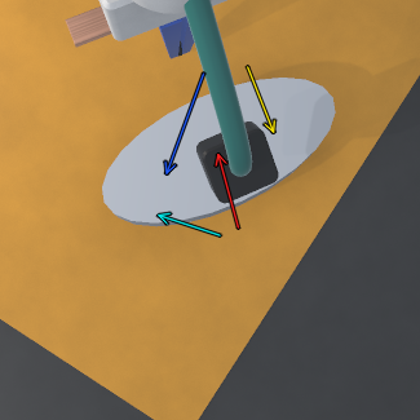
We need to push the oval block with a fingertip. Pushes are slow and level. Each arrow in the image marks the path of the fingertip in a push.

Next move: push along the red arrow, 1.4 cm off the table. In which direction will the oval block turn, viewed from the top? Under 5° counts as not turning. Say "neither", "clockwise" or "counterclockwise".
neither
